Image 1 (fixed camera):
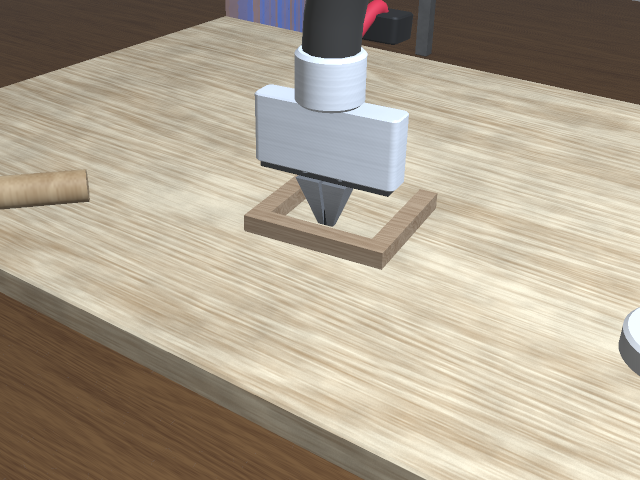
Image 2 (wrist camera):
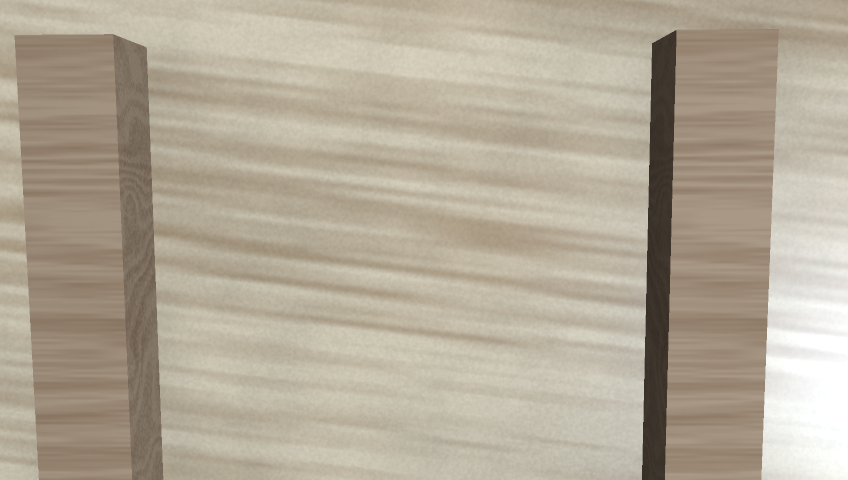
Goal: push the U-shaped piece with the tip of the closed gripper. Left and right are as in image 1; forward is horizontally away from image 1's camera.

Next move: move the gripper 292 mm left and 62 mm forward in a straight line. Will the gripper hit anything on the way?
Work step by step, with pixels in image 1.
Path of the gripper's tip: (326, 224) to (25, 188)
Height above the table: 9 mm to 9 mm
After 42 mm, a finger hits the U-shaped piece at (270, 211).
Answer: Yes.
